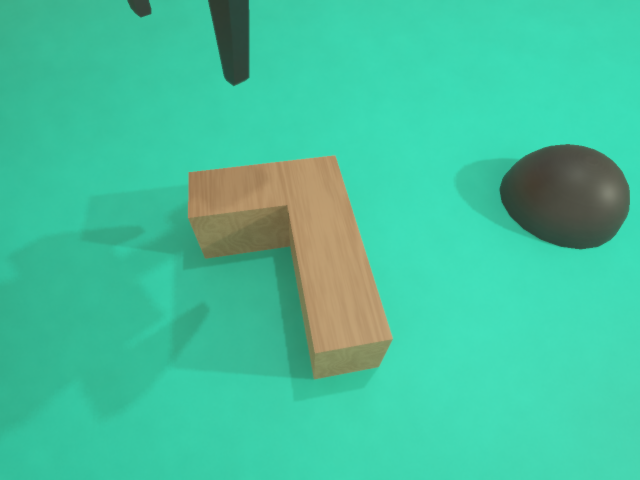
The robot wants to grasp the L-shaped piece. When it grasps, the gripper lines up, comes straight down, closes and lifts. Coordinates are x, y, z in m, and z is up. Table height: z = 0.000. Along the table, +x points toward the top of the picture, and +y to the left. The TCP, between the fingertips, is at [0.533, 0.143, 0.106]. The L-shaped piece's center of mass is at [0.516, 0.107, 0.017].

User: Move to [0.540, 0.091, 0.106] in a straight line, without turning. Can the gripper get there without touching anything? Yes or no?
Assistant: Yes
